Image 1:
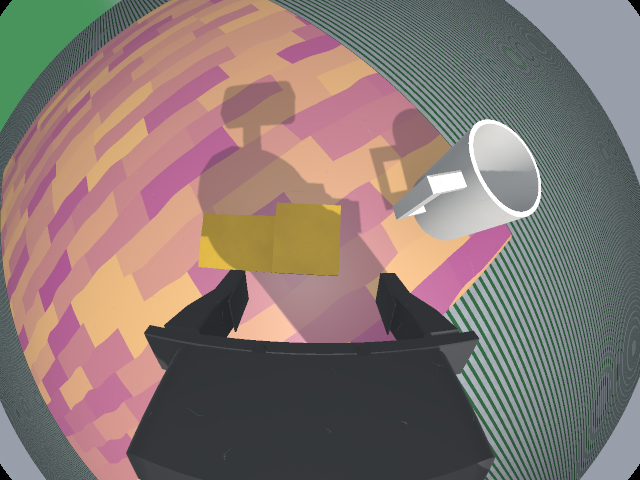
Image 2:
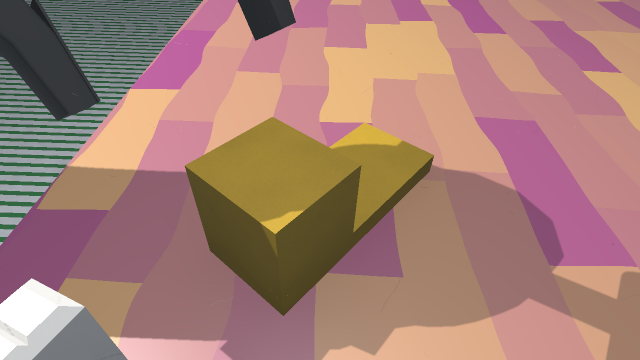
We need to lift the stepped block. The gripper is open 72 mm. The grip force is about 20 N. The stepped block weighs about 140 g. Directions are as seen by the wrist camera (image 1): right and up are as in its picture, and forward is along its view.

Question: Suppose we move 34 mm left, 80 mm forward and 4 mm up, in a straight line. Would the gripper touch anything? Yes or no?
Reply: Yes
